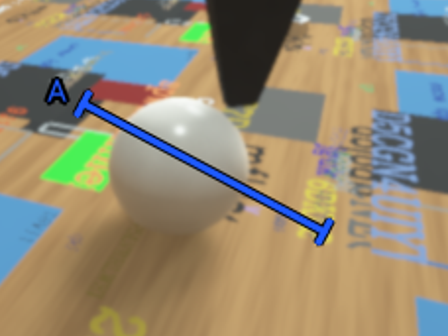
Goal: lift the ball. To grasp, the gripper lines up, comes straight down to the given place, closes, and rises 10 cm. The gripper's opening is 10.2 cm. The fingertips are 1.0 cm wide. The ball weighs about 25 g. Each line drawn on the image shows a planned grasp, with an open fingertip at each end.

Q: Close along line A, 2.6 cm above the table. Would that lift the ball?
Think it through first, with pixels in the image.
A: Open fingertips: (83, 103) and (324, 231)
Way in: clear.
The fingers overlap it by 1.7 cm from their tips.
Width at the pads: 4.1 cm
Once gripped, the pads press on it about 10° from head-on.
Weight: about 25 g
Center of mass: (176, 167), 0.0 cm horizontally from the middle of where it's gripped
The pads can hold that.
Answer: Yes
